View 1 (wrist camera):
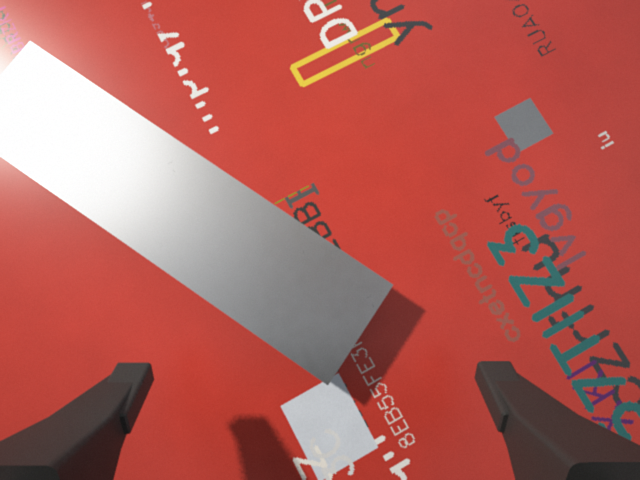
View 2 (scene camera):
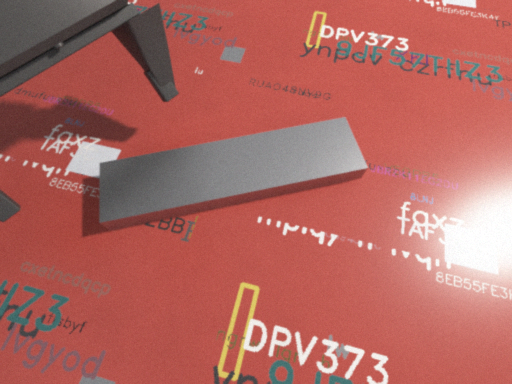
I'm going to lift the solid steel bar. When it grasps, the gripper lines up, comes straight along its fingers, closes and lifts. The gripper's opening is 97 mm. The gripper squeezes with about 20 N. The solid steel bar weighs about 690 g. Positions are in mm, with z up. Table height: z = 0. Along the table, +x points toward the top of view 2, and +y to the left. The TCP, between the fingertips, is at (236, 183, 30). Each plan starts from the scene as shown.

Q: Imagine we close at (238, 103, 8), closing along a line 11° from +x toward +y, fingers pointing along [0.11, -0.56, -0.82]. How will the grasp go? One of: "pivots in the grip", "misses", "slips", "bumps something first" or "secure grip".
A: secure grip

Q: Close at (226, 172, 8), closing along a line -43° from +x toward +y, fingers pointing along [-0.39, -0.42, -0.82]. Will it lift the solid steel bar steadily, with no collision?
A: No

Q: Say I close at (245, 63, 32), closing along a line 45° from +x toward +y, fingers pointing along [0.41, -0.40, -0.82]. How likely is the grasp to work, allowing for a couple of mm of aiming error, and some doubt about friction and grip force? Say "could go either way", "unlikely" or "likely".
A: unlikely
